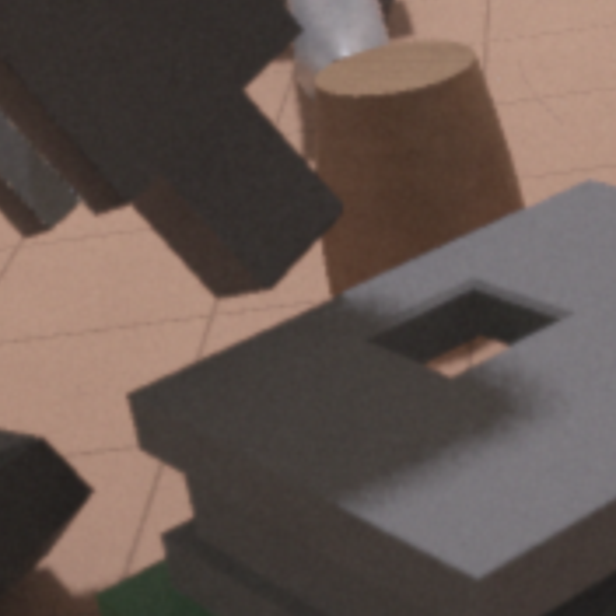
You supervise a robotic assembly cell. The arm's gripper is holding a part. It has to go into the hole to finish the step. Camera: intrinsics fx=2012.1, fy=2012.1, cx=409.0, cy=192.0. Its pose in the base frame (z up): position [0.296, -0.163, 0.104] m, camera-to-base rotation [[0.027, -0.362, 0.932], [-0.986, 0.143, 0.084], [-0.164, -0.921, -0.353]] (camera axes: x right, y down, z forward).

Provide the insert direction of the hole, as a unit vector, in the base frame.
[0.00, 0.00, -1.00]
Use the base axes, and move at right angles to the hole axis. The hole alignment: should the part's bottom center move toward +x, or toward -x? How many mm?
-x, 12.6 mm
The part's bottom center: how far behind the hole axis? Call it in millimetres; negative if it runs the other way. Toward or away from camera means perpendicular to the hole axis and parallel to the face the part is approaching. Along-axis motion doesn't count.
14.6
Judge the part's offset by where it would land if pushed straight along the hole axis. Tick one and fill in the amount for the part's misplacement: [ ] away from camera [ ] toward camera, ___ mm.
Away from camera, 14.6 mm
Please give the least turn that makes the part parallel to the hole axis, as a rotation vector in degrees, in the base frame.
[30, -1, 0]
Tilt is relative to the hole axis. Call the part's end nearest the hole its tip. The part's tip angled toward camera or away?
toward
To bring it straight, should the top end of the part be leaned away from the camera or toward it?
Lean it 5 degrees toward the camera.
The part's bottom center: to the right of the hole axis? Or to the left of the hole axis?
left
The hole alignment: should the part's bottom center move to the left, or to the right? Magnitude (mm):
right, 15.2 mm
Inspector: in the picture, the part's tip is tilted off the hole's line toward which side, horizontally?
Right
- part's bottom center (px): [284, 258]
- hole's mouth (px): [462, 324]
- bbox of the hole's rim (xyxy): [362, 281, 564, 371]
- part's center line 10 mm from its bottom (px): [216, 181]
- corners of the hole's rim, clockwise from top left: [362, 334], [471, 281], [564, 314], [452, 371]
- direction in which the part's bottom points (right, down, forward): [0.63, 0.74, 0.24]
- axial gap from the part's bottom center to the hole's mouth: 3.7 mm
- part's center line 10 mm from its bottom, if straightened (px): [264, 162]
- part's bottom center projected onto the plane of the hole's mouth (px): [291, 293]
